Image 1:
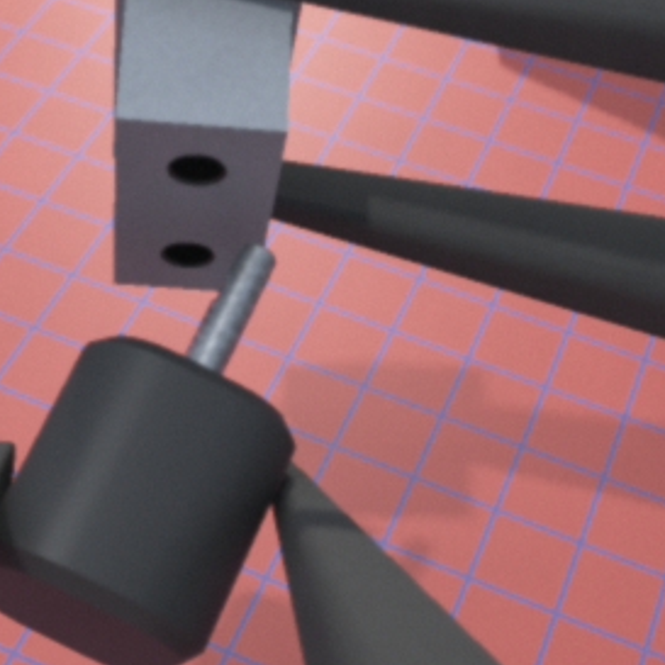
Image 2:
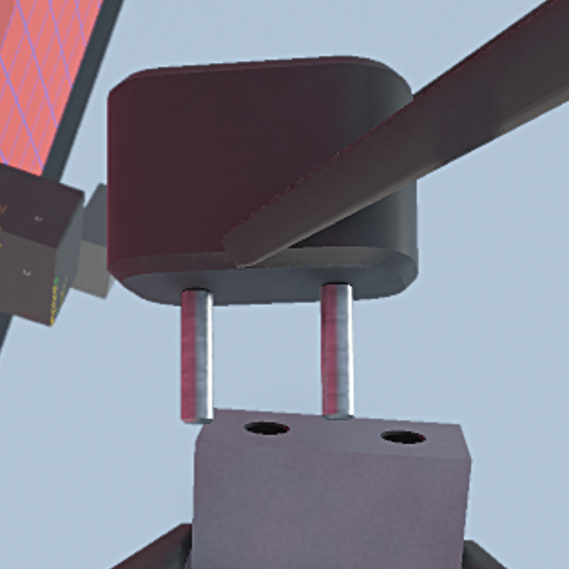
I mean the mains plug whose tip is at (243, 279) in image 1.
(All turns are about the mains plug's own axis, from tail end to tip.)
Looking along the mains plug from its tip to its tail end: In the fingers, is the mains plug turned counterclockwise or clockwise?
Counterclockwise
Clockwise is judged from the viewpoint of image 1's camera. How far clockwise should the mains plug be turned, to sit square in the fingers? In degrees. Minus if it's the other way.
-7.4
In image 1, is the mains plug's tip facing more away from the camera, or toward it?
Away
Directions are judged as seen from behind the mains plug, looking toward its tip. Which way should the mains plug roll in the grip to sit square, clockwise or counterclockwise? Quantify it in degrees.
Counterclockwise, 7.4 deg
